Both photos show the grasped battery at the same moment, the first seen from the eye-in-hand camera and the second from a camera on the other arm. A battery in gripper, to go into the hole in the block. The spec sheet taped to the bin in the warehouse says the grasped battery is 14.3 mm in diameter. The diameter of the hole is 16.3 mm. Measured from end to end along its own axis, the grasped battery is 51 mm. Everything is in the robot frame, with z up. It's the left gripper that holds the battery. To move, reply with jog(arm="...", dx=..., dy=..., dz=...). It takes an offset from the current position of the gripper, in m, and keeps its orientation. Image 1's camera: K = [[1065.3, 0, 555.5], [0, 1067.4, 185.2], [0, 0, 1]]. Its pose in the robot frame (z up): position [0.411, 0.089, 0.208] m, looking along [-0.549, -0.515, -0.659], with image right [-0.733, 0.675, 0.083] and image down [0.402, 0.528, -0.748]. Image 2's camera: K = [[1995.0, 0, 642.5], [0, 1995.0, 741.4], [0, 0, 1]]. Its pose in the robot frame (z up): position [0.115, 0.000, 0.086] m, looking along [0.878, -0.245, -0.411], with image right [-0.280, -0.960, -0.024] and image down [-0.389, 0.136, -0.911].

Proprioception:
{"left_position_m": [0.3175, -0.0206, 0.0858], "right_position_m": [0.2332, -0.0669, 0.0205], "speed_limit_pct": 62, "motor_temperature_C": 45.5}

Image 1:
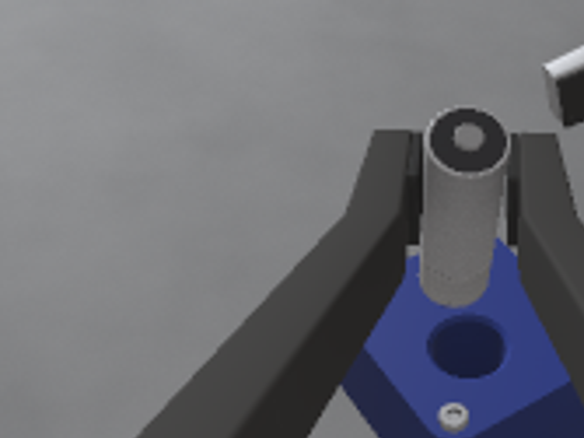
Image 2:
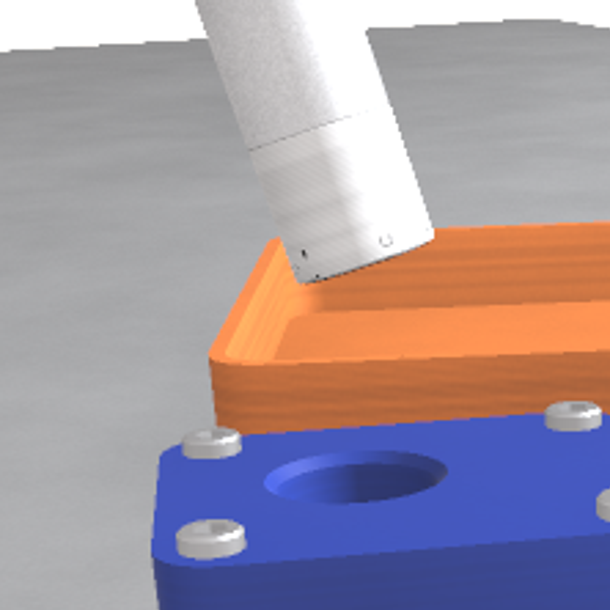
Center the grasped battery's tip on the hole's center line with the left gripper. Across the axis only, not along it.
jog(arm="left", dx=-0.0023, dy=0.0031, dz=0.0000)
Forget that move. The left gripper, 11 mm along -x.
jog(arm="left", dx=-0.0110, dy=0.0000, dz=0.0000)
